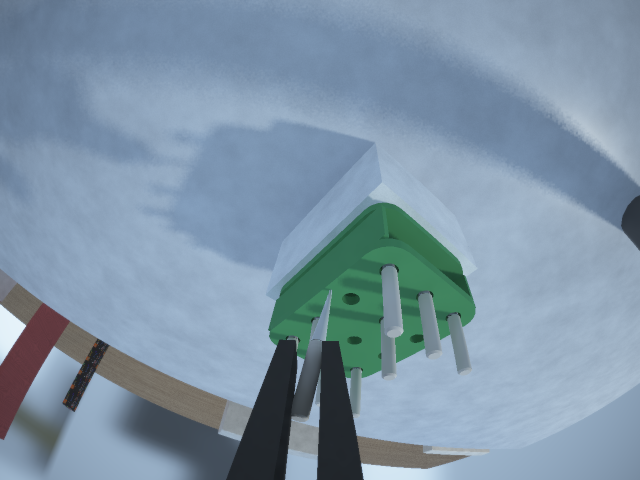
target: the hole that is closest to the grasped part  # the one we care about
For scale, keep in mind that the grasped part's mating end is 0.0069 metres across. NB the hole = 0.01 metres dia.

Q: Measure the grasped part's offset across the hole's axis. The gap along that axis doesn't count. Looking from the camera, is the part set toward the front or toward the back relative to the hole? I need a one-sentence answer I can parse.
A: It is set toward the front.

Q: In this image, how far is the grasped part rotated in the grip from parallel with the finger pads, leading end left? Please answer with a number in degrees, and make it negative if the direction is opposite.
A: -10

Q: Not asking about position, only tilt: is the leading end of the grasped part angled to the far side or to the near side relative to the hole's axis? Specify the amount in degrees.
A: 0°

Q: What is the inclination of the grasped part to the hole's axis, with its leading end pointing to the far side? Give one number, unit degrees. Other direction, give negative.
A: 0

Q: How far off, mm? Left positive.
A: 11.3 mm

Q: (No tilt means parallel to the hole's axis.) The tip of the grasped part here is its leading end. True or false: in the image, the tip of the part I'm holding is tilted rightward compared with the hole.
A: True

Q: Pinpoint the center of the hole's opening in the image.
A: (350, 299)

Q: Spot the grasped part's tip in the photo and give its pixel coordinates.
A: (330, 290)

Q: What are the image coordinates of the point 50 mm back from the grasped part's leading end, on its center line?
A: (310, 370)

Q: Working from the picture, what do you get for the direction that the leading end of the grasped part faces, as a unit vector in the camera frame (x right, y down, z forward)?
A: [0.20, -0.59, 0.78]

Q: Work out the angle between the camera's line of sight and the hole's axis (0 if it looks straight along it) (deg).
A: 48°

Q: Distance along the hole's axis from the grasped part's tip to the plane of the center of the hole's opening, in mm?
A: 0.2 mm

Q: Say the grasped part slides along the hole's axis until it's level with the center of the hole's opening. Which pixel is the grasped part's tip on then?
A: (331, 290)

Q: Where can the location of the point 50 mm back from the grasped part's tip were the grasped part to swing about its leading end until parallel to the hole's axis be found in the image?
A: (321, 372)

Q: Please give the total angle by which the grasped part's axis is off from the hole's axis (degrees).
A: 5°
